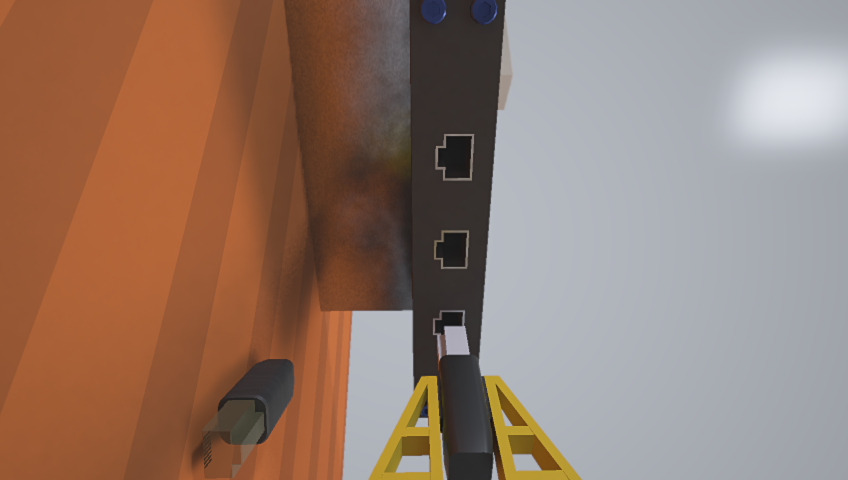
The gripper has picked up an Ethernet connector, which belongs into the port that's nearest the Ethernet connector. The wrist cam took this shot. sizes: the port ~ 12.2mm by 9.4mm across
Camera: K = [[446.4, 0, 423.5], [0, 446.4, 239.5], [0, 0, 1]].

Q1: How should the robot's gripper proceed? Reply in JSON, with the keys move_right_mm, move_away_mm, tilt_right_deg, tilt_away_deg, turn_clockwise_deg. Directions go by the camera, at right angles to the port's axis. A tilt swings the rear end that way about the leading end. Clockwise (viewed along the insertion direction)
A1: {"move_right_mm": -0.2, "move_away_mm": 0.2, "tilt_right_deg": 0, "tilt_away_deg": 0, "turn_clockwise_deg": 0}
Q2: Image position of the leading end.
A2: (454, 340)
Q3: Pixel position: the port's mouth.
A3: (451, 326)
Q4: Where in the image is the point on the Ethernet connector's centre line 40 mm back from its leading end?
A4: (467, 443)
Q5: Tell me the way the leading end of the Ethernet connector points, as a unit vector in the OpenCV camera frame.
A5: [-0.02, -0.43, 0.90]
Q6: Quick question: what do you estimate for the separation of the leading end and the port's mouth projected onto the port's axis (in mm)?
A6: 7.6 mm
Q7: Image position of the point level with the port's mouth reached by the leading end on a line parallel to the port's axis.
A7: (452, 326)
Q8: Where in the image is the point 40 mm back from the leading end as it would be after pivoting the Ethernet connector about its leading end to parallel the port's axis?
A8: (466, 444)
